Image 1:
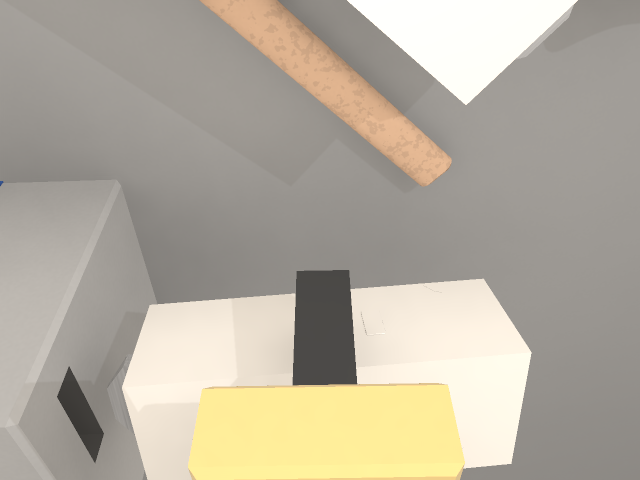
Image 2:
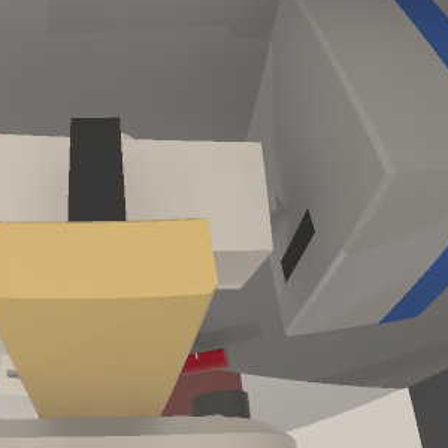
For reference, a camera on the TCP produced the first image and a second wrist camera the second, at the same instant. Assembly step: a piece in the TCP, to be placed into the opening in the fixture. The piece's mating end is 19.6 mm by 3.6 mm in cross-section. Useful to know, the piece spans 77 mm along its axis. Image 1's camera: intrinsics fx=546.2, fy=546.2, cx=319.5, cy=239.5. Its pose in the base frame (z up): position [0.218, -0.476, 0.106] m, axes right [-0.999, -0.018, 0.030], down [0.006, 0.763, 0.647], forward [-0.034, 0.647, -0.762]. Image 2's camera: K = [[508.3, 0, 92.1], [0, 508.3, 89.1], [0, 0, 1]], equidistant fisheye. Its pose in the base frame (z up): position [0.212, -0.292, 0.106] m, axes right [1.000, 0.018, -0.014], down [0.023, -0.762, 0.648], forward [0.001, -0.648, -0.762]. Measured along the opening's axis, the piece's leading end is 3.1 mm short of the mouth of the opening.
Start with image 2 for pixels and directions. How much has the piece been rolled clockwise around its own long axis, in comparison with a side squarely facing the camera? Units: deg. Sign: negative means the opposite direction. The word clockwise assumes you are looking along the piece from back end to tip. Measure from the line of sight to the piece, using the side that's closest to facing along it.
-23

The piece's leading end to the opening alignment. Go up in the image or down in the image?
Down

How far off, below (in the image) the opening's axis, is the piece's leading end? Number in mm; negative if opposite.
-7

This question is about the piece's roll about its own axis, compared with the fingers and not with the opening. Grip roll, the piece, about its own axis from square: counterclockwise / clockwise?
Clockwise

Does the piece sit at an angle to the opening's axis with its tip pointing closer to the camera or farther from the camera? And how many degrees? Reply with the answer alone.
Closer, 2 degrees

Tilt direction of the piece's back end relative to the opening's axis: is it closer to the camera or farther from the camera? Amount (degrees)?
Farther, 2 degrees

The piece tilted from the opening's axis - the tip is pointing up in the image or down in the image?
Down

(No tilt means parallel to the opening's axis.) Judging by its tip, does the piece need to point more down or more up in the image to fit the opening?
up

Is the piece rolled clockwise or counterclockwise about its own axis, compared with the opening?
Clockwise

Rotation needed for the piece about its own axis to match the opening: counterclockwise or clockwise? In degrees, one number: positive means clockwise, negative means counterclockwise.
-12

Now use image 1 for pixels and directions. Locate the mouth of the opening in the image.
(82, 417)

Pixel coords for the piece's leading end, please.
(112, 401)

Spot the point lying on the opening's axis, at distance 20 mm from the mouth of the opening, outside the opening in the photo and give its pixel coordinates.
(191, 413)

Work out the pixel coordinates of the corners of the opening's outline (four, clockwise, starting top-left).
(69, 365), (104, 433), (95, 463), (56, 396)

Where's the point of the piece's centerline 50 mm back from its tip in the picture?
(365, 379)

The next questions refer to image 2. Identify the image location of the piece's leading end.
(283, 220)

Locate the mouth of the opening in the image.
(296, 248)

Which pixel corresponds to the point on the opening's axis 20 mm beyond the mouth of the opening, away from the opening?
(211, 253)

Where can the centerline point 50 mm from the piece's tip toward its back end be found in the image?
(59, 215)

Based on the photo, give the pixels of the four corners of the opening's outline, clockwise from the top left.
(307, 207), (315, 231), (285, 283), (280, 261)

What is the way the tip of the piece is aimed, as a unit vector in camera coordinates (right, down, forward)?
[1.00, 0.03, -0.07]

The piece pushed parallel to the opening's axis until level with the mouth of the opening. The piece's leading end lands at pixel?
(295, 219)

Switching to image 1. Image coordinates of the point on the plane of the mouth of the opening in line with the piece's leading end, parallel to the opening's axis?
(96, 402)
